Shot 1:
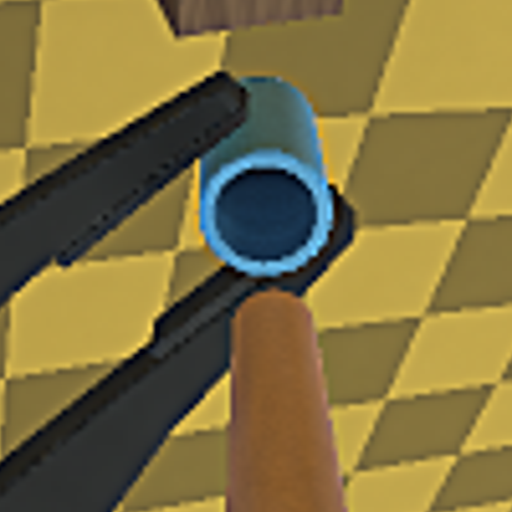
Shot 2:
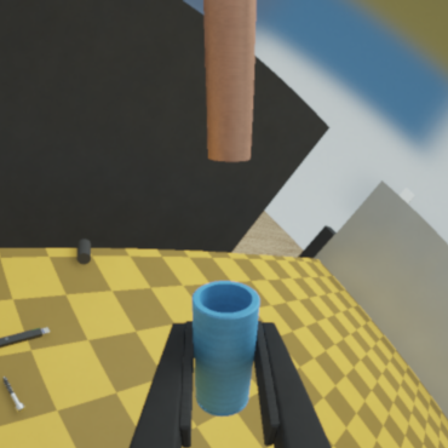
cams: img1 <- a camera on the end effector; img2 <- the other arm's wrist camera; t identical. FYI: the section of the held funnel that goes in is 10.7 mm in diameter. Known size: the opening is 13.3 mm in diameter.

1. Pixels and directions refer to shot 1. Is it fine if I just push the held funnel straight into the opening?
Yes. It's lined up and straight, so push it straight in.
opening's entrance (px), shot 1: [265, 214]
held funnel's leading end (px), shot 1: [273, 327]
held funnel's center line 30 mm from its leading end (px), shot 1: [283, 473]
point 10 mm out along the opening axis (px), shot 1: [267, 243]
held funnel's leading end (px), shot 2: [229, 157]
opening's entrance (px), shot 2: [225, 297]
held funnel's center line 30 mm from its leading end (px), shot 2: [229, 15]
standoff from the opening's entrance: 34 mm
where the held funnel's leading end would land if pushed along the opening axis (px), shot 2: [225, 297]
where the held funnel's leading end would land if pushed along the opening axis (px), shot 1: [265, 214]
